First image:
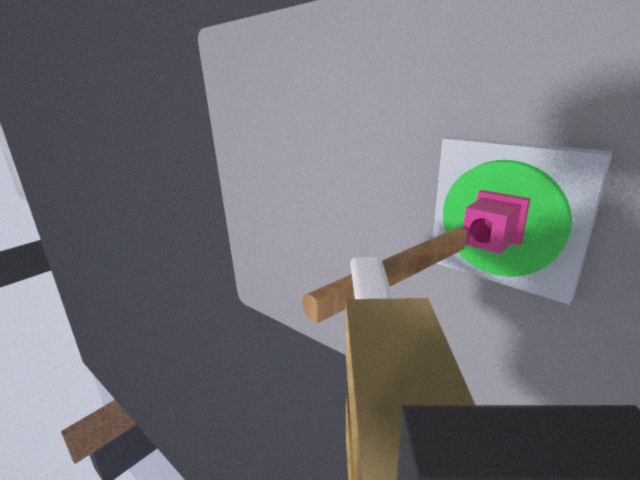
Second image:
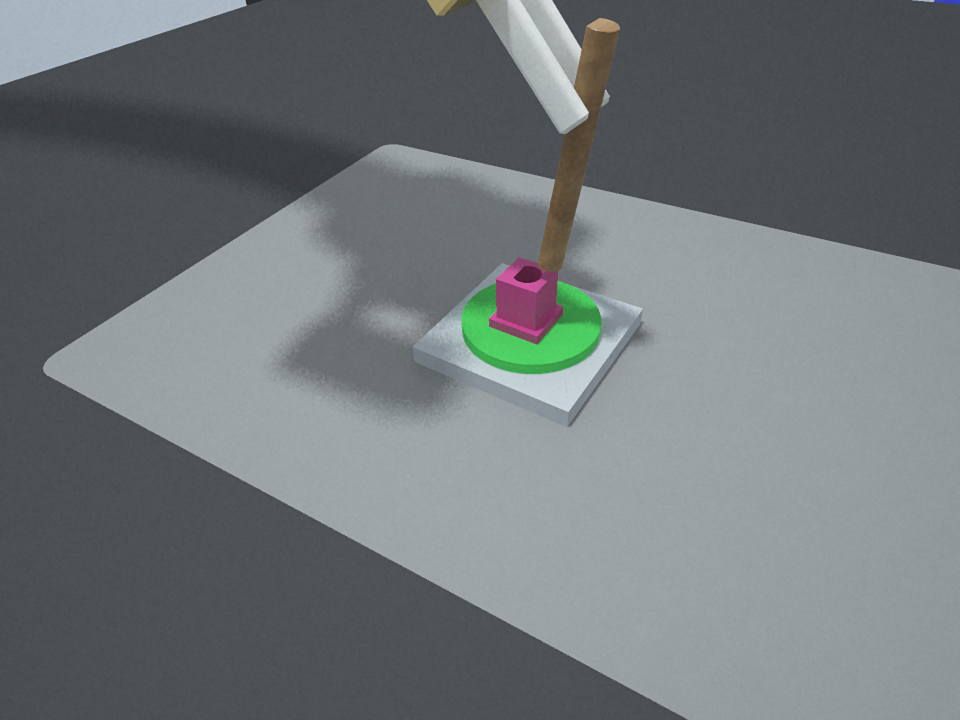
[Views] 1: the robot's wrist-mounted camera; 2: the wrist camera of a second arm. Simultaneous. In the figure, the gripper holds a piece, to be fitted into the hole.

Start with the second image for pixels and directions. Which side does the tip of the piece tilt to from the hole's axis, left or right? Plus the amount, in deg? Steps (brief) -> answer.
Tip at [549, 263]
50 mm back along its center line: [580, 121]
If it were straight, that would be at [556, 113]
The difference has a component of 24.0 px right
At about 3.61 px/mm, that's 24.0 / 3.61 = 6.6 mm
Its rear end leans asin(6.6 / 50) = 8° that way, so its tip points left
Answer: Left, 8°
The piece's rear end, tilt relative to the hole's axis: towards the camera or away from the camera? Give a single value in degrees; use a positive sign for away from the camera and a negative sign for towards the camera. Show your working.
If it were straight, the piece would be seen about 57° from end-on
It's seen about 53° from end-on
Its rear end leans 57 - 53 = 4° towards the camera, so its tip points away from the camera
Answer: -4
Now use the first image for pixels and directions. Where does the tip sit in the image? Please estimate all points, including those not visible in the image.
[460, 238]
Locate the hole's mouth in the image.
[482, 230]
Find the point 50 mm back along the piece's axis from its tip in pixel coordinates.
[372, 280]
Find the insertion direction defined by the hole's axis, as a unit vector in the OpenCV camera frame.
[0.68, -0.32, 0.66]
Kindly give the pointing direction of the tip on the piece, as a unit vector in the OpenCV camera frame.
[0.78, -0.27, 0.56]
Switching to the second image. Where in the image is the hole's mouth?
[527, 274]
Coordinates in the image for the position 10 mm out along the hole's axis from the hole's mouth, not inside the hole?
[527, 249]
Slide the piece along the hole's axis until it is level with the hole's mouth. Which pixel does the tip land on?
[548, 274]
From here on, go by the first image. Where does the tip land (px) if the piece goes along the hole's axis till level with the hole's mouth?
[465, 234]
